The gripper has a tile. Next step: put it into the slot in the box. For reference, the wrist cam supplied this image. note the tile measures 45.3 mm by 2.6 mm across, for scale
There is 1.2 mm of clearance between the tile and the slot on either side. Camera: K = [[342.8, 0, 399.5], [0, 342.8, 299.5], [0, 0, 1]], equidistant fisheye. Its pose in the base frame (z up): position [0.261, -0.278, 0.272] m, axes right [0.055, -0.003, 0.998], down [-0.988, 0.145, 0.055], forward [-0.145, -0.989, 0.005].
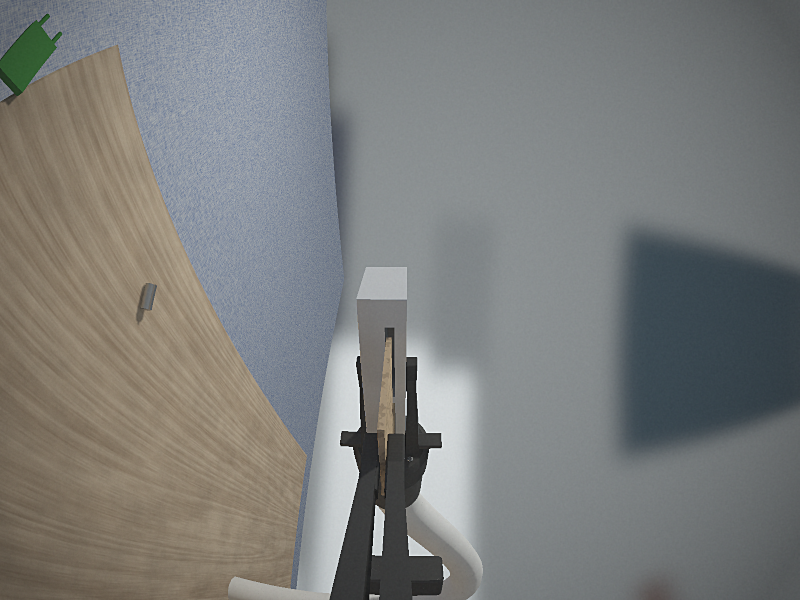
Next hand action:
It's lined up and straight, so guide it straight in.
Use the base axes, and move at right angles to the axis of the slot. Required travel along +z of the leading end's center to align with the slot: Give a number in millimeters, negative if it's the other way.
0.0
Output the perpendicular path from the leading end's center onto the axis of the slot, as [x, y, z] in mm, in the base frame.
[0.0, 0.0, 0.0]
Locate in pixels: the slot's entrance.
[390, 364]
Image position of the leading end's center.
[389, 373]
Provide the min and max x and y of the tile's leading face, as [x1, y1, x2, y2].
[386, 337, 392, 403]
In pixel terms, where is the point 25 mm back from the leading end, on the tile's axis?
[387, 405]
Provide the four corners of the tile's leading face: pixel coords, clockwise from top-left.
[386, 337], [391, 337], [392, 403], [387, 403]
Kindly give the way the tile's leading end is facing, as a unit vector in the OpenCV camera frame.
[0.02, -0.45, 0.90]
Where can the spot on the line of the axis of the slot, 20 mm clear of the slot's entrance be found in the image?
[388, 388]
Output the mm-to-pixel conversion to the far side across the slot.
1.4
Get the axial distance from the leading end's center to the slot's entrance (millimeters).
7.3
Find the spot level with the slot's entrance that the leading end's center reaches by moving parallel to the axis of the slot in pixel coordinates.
[390, 364]
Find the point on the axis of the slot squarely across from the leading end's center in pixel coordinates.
[389, 373]
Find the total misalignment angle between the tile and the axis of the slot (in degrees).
0
